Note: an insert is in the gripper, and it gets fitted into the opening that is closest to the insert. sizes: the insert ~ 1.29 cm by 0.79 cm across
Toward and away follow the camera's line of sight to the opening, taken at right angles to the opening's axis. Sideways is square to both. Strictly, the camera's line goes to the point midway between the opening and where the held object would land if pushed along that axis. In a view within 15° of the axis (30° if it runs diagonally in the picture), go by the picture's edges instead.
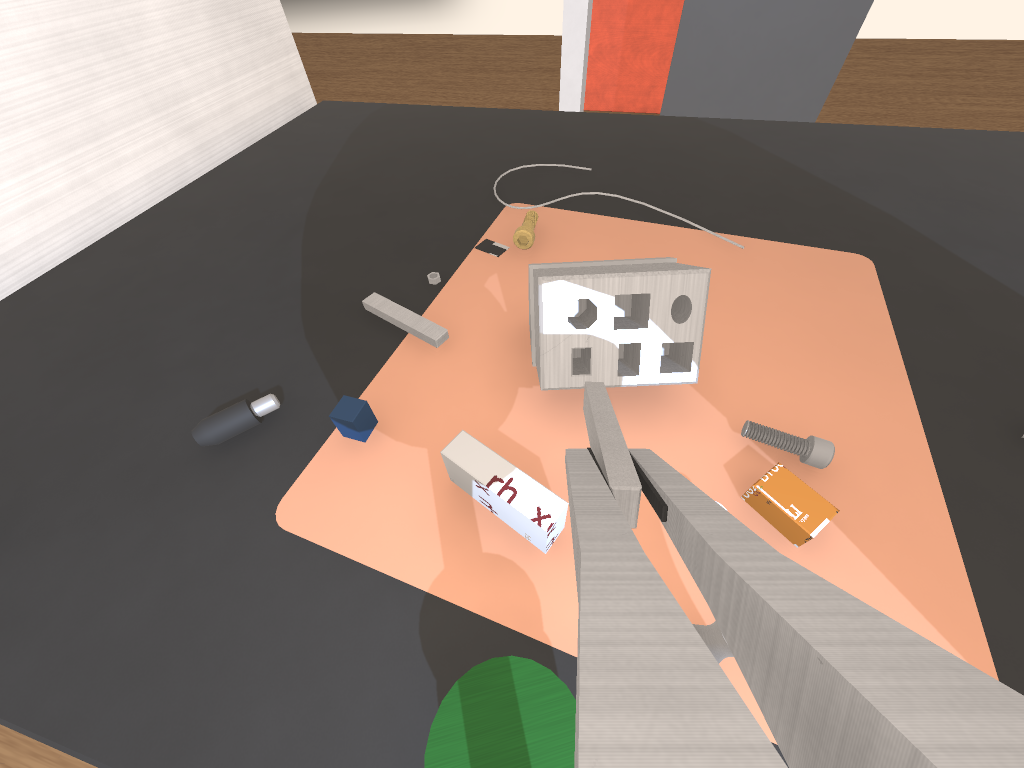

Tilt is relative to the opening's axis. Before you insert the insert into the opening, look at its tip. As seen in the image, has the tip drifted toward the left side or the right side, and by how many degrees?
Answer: The right side, 4 degrees
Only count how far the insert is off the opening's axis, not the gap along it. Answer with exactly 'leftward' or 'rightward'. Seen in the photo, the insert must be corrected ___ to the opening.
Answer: rightward
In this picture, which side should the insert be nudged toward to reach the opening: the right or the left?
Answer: It should be nudged toward the right.
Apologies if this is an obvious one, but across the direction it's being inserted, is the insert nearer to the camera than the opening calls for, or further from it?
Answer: further
